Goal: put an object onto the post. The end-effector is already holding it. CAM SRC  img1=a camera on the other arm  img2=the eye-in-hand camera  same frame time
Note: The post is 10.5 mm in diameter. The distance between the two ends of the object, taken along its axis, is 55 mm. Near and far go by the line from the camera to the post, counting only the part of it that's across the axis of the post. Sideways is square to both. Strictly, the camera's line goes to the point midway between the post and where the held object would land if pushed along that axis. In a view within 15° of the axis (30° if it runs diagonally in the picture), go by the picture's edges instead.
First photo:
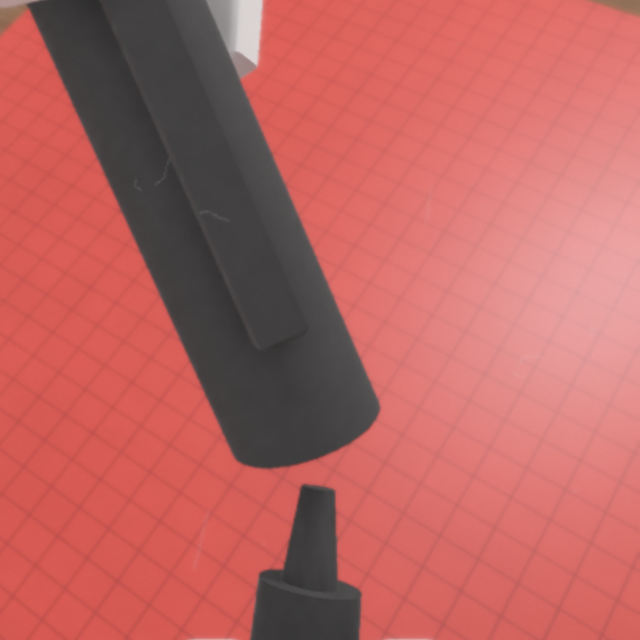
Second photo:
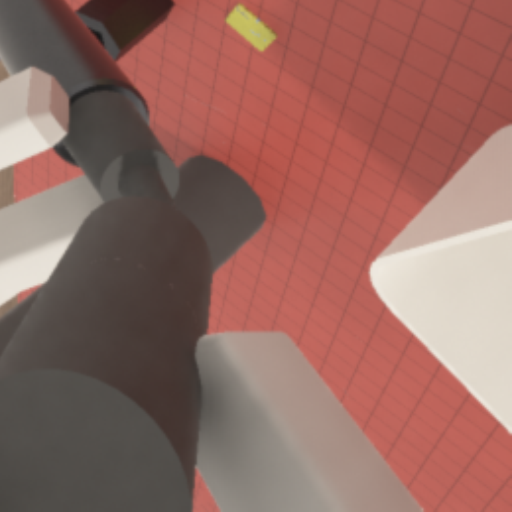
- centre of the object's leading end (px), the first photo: (305, 430)
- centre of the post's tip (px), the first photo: (318, 487)
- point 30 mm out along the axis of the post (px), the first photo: (346, 182)
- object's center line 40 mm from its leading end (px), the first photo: (125, 26)
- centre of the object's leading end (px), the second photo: (141, 261)
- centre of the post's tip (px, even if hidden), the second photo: (171, 229)
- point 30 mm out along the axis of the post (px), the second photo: (314, 436)
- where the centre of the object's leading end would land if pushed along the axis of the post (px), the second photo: (122, 230)
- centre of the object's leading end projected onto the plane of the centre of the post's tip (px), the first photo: (299, 492)
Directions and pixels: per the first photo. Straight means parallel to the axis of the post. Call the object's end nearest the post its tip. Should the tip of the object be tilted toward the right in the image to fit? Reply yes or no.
no
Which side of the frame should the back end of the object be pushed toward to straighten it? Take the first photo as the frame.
Right
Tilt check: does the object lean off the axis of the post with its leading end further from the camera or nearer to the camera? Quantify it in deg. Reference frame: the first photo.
further, 21°
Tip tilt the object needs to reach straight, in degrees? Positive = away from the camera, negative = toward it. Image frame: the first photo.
-21°
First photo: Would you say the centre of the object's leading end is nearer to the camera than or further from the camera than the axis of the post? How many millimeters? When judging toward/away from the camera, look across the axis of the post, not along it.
nearer, 5.2 mm
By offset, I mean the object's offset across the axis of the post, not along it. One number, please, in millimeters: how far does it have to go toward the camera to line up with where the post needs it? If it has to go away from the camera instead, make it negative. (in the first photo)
-5.2 mm
